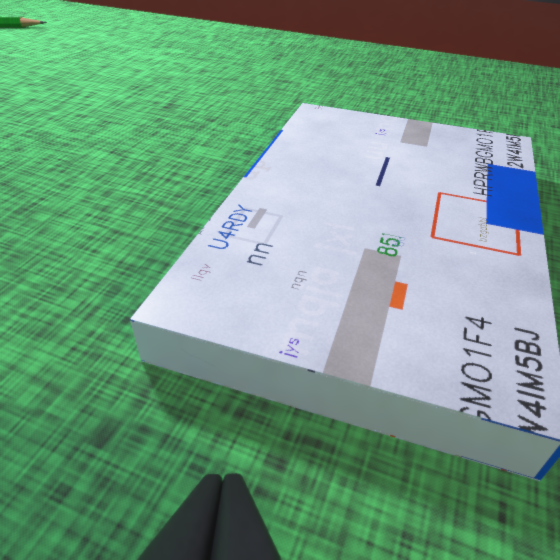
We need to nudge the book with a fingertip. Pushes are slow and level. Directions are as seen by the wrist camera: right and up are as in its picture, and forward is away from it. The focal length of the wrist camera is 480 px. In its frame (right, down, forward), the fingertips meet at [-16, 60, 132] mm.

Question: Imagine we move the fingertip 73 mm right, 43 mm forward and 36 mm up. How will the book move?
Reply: It slides, and turns counterclockwise by about 15° (seen from above).

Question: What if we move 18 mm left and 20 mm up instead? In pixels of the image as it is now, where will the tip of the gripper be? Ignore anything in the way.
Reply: [158, 424]

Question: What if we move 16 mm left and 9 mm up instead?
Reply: [167, 464]
